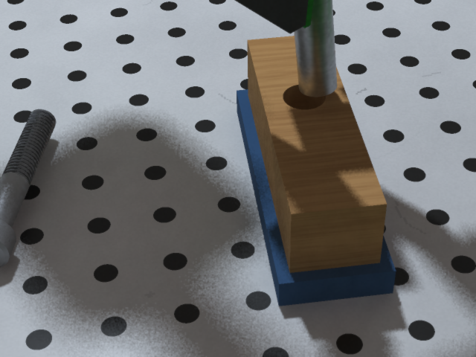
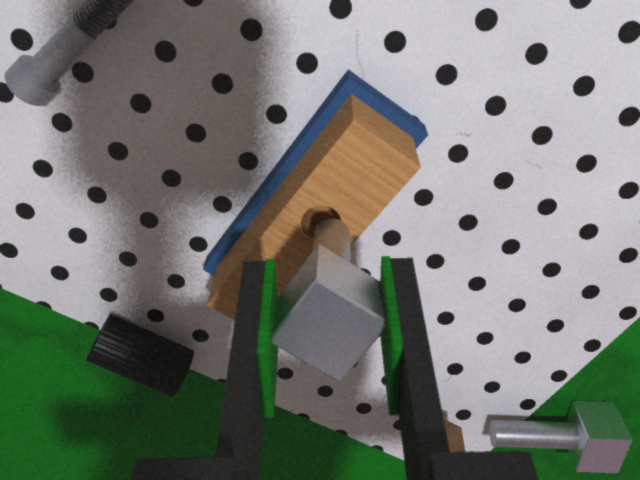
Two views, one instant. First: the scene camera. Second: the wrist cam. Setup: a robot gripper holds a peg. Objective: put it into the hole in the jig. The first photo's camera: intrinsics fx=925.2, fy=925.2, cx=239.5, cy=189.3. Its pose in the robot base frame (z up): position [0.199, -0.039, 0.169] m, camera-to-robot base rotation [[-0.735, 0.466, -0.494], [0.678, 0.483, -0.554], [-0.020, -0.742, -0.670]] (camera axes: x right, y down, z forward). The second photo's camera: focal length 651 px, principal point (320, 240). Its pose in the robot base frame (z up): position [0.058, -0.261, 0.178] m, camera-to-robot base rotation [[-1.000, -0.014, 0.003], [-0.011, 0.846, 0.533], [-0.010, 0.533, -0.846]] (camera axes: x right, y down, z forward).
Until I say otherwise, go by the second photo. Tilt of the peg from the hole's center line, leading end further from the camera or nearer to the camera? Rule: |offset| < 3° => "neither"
Further
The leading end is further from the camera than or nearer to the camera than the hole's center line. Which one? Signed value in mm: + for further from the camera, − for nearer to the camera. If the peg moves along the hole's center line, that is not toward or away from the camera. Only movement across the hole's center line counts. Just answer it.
+2
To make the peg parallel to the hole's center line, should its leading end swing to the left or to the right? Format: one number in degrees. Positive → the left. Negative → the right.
+1
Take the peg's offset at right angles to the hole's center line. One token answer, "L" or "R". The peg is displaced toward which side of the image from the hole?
R
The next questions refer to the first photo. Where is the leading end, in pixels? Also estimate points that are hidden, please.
(318, 86)
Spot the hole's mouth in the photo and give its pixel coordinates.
(304, 96)
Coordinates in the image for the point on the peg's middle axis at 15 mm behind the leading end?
(314, 34)
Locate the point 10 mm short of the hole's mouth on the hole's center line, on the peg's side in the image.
(305, 64)
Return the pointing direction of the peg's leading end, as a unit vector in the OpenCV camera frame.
[0.11, 0.78, 0.61]
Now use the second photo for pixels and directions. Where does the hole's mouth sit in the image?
(321, 223)
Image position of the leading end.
(331, 235)
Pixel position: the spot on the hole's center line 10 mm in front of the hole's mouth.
(320, 243)
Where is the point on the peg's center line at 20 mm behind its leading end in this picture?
(330, 270)
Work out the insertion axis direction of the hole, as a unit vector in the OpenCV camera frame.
[0.01, -0.53, 0.85]
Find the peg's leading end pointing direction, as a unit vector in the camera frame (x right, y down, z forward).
[0.03, -0.43, 0.90]
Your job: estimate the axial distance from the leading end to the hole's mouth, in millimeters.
3
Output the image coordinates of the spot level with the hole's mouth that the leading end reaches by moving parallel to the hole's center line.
(331, 229)
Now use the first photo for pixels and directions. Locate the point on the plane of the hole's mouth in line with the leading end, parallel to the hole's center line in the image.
(317, 95)
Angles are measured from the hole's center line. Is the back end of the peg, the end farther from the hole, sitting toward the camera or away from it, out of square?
Away from it
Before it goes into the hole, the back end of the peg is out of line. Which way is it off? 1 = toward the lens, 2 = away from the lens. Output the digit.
2
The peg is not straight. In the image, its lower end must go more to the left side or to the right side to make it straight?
left
